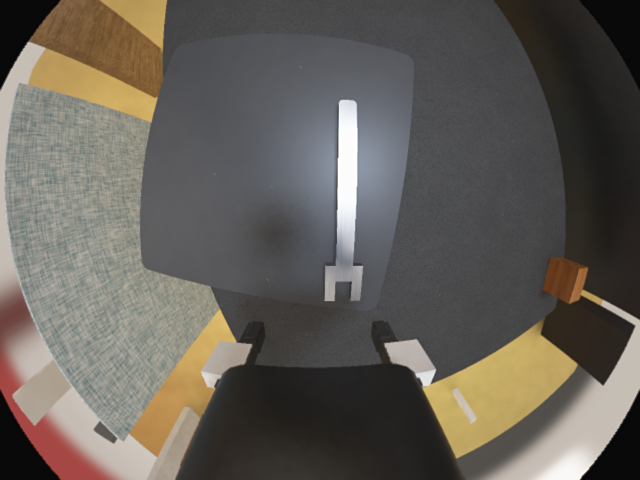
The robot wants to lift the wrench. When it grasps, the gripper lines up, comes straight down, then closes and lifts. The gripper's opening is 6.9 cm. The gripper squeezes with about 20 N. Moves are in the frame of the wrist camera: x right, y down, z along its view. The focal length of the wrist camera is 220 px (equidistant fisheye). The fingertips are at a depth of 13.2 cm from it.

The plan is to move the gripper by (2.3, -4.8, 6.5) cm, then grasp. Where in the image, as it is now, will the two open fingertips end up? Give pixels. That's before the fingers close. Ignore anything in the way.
(305, 251) and (380, 250)

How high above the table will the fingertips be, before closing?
0.6 cm

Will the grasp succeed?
Yes.
